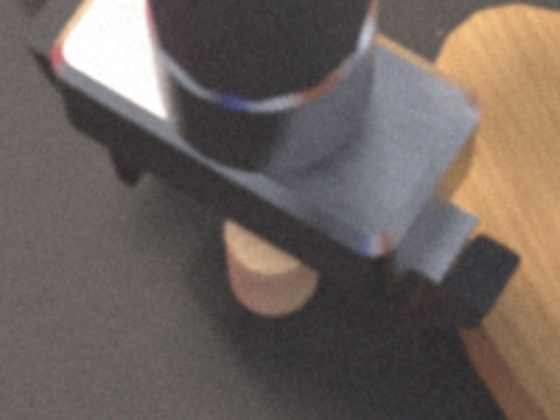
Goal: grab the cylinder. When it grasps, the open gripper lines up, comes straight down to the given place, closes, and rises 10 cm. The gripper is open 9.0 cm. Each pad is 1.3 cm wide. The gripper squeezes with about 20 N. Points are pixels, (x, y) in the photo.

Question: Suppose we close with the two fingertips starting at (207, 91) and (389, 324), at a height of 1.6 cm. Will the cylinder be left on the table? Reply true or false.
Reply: true
